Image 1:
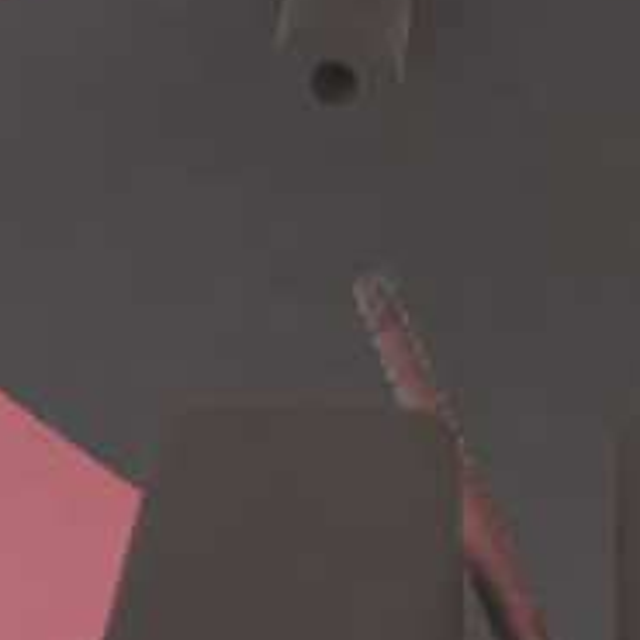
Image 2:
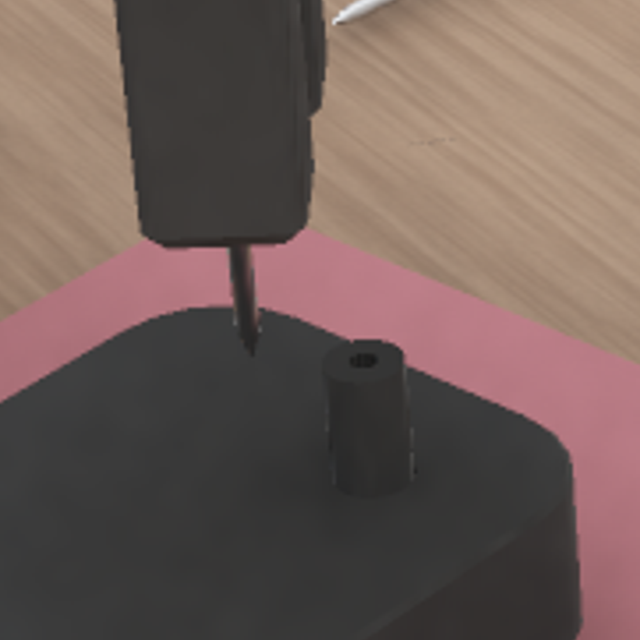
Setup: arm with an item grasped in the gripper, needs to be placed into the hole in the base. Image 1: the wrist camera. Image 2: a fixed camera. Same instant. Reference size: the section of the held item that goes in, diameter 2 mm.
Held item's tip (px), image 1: (360, 256)
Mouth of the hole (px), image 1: (333, 83)
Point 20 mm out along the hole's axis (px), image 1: (294, 288)
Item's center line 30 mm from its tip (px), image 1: (514, 621)
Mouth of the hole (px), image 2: (363, 360)
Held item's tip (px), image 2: (252, 355)
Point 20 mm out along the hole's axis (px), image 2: (345, 151)
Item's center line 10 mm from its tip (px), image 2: (241, 272)
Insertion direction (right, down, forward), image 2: [0.06, 0.87, 0.49]
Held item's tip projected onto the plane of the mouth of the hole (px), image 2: (253, 373)
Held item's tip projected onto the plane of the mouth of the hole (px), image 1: (363, 239)
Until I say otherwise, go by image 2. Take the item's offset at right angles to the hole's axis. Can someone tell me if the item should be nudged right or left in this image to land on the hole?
It should be nudged right.
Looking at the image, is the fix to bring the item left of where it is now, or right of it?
The fix is to bring it right.
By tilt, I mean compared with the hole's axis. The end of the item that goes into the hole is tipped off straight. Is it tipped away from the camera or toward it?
away
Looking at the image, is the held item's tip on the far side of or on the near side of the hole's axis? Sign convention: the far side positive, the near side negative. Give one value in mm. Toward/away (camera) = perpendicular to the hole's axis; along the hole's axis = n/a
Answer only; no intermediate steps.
0
